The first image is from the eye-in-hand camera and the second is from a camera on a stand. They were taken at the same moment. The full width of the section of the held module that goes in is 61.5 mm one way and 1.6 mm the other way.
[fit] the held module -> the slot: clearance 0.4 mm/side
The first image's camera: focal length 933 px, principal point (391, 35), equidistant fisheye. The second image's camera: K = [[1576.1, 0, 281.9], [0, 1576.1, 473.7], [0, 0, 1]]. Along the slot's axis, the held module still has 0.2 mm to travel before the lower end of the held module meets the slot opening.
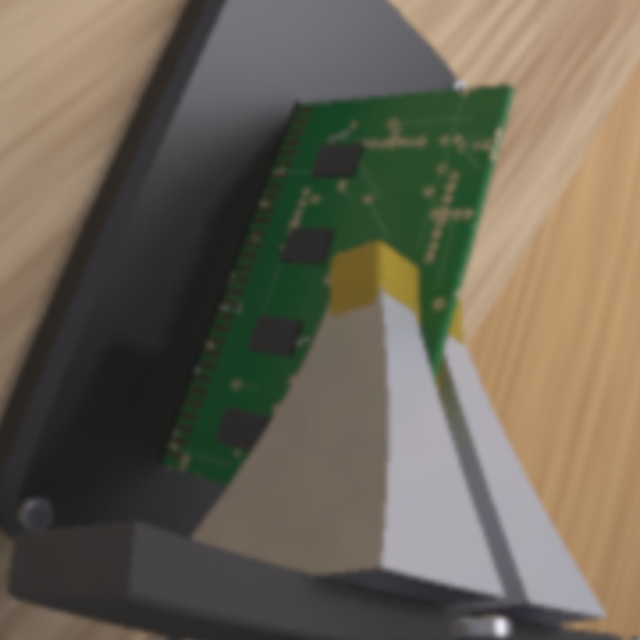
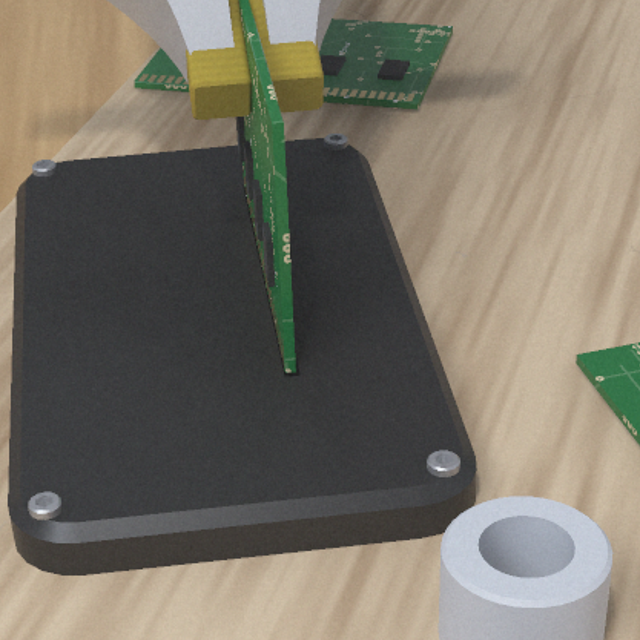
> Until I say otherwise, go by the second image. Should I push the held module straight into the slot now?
Yes. It's lined up and straight, so guide it straight in.
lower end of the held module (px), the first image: (235, 276)
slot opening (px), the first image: (234, 274)
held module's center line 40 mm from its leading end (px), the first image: (452, 293)
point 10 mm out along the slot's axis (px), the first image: (279, 278)
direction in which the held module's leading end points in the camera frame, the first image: [-0.78, 0.11, 0.62]
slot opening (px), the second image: (269, 271)
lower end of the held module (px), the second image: (267, 270)
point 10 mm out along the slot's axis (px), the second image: (266, 217)
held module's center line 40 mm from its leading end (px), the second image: (253, 38)
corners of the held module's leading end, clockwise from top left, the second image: (244, 188), (253, 187), (295, 369), (284, 370)
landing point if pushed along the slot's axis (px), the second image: (267, 271)
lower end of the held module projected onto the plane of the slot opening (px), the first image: (234, 276)
